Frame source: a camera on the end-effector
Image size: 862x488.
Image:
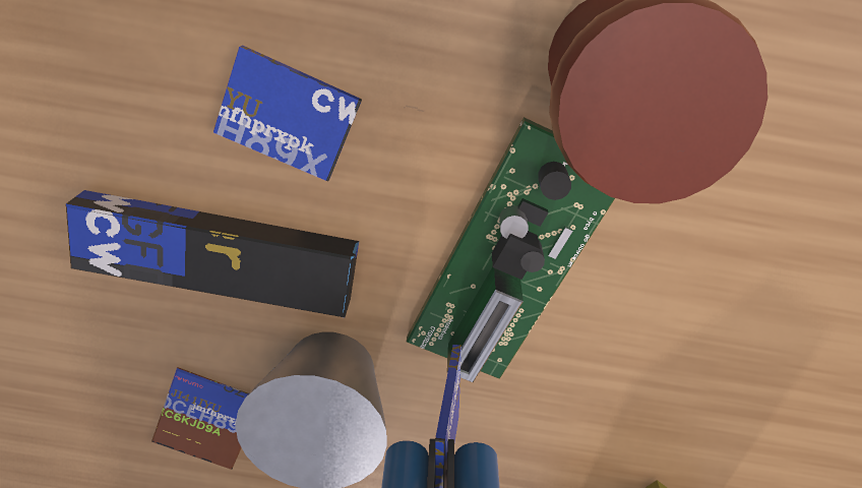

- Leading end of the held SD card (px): (456, 381)
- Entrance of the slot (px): (483, 338)
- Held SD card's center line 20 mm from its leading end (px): (446, 439)
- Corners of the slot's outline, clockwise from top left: (500, 302), (509, 306), (468, 373), (459, 369)
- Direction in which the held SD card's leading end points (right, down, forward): [0.13, -0.49, 0.86]
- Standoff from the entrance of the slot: 11 mm
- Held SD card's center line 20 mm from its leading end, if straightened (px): (454, 436)
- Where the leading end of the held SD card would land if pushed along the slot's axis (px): (456, 355)

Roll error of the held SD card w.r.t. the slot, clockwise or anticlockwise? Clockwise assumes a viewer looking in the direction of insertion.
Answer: Anticlockwise

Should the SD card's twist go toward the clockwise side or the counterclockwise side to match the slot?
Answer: clockwise

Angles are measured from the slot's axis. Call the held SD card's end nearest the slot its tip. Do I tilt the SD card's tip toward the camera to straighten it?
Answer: No.

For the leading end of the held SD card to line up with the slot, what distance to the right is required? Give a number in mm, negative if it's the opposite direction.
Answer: +7

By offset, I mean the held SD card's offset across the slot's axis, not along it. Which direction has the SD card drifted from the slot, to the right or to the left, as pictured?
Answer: It has drifted to the left.

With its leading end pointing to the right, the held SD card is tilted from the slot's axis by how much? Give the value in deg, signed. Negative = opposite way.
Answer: +6

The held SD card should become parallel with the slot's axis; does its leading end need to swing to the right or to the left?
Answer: Left

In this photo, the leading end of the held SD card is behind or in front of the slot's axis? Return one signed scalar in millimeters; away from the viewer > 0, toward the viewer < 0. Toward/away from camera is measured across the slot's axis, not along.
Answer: +5
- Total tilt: 6°
